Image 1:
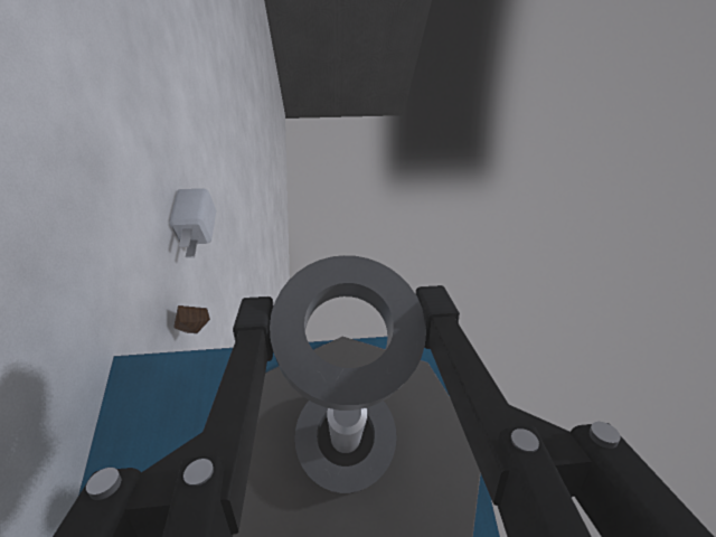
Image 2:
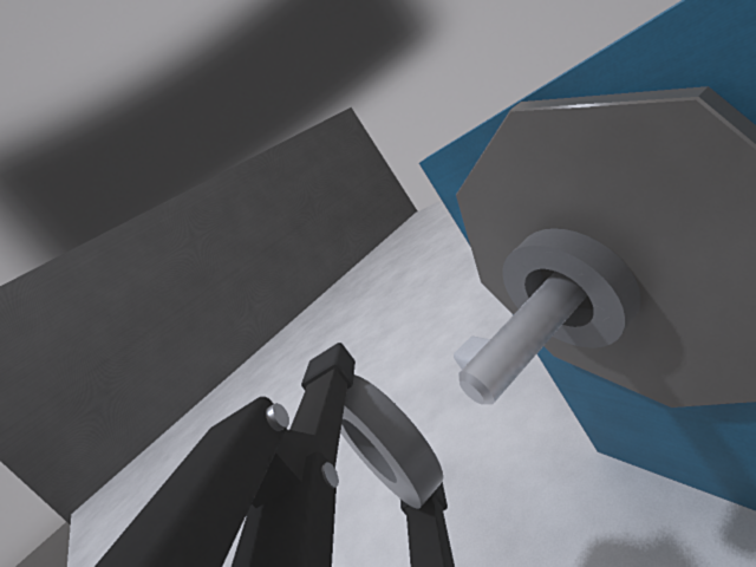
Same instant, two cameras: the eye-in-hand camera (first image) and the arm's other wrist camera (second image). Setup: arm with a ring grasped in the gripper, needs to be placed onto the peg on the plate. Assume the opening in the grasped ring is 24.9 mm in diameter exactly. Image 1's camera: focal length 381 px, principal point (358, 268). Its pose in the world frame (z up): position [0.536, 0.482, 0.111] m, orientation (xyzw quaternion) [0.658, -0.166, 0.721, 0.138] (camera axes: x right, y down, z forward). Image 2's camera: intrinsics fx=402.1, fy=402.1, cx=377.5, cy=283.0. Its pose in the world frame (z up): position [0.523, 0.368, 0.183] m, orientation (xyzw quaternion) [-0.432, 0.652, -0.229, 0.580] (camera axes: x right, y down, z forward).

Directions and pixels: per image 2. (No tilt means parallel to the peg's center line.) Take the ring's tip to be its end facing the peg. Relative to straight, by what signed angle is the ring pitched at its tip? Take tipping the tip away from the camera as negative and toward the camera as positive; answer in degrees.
-5°
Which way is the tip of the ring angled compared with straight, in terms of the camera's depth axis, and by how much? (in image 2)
Away from the camera, 5°
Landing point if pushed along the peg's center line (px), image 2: (437, 379)
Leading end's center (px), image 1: (346, 334)
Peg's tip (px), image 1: (347, 412)
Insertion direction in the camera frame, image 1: [-0.04, 0.53, 0.85]
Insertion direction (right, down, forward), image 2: [0.72, -0.60, 0.36]
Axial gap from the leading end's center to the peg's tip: 22.3 mm
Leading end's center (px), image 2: (390, 427)
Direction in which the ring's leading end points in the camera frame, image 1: [-0.10, 0.46, 0.88]
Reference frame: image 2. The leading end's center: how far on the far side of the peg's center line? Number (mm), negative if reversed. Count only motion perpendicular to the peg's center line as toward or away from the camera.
14.7
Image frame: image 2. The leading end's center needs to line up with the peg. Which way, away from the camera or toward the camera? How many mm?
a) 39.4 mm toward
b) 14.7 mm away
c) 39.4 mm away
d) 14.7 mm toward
d
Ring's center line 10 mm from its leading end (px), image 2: (368, 450)
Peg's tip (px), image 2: (471, 392)
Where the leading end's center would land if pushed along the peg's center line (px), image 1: (346, 358)
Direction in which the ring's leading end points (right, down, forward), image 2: [0.71, -0.55, 0.43]
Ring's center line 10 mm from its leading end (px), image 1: (349, 323)
